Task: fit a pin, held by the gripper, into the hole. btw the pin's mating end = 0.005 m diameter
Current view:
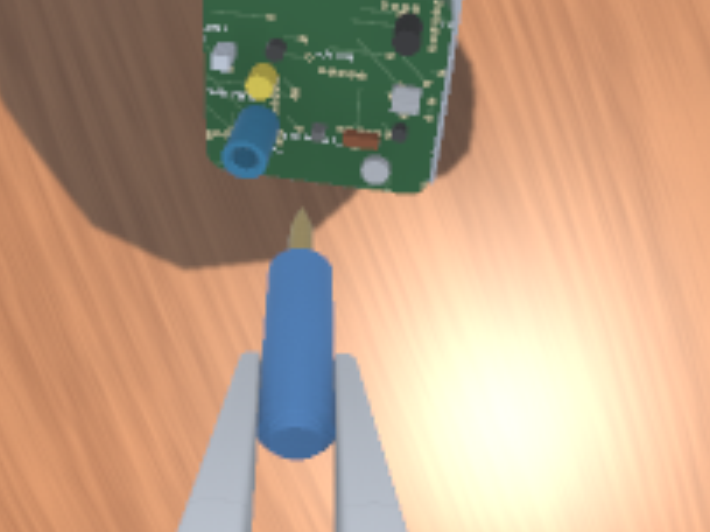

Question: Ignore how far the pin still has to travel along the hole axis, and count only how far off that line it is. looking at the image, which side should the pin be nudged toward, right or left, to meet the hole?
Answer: left

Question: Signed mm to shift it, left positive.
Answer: 15 mm

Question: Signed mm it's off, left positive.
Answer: -15 mm

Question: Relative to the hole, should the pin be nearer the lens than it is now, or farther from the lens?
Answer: Nearer

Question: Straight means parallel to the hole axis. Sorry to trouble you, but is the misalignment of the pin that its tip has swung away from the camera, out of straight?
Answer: Yes

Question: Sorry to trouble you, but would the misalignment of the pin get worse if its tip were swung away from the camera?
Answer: Yes

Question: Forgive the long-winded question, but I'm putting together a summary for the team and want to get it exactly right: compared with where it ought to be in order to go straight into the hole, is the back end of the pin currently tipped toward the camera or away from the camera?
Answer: Toward

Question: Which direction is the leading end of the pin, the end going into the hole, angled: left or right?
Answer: left
